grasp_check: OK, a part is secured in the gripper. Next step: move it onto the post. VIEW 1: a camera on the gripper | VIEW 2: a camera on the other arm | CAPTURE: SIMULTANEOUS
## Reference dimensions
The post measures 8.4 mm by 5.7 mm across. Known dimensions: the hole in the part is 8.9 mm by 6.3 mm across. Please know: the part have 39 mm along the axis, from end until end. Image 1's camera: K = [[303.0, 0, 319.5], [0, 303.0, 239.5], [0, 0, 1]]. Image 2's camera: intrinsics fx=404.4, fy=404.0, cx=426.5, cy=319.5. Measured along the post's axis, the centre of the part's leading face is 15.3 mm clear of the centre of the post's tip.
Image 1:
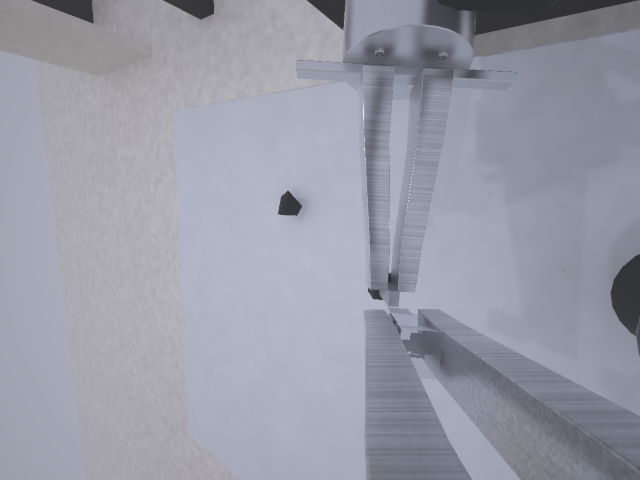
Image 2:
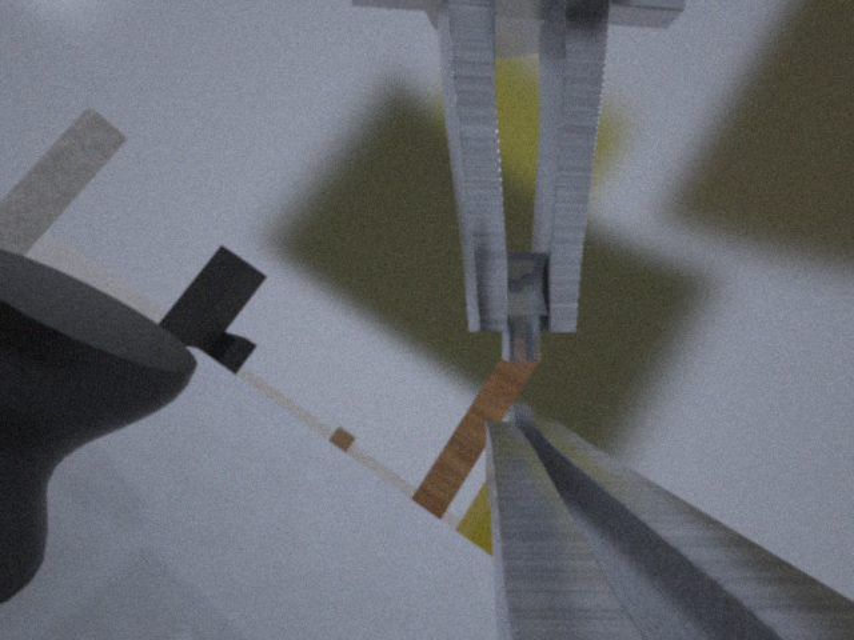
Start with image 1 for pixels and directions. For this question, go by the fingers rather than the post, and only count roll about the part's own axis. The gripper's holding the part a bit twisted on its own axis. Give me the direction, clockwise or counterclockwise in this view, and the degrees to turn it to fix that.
Counterclockwise, 5°

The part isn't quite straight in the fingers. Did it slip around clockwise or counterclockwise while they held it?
It slipped around clockwise, 5 degrees.

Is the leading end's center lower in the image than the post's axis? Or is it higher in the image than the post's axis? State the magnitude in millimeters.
7.5 mm lower

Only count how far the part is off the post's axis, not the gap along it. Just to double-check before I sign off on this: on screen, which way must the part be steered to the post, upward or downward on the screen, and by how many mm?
Upward, 7.5 mm
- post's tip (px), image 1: (394, 299)
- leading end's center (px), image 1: (395, 321)
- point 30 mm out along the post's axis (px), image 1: (408, 315)
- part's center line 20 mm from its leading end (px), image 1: (406, 336)
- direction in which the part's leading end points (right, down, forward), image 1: [0.02, -0.04, 1.00]
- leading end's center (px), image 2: (520, 360)
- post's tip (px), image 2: (520, 405)
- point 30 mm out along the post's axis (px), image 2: (520, 320)
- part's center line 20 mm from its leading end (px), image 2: (520, 306)
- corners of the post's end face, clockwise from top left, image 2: (509, 403), (525, 403), (531, 408), (514, 407)
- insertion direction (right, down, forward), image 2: [-0.01, 1.00, -0.03]
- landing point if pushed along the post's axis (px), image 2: (520, 401)
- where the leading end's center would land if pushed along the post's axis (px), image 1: (389, 312)
